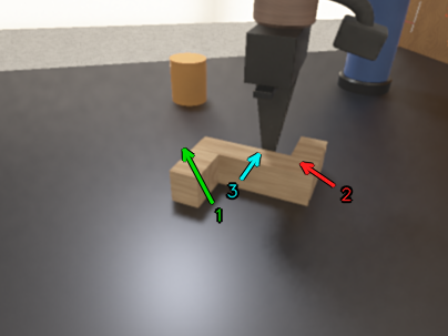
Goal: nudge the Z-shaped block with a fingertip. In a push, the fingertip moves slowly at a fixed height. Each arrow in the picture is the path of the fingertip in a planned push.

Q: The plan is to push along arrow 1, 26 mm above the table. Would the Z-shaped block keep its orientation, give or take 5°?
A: No.
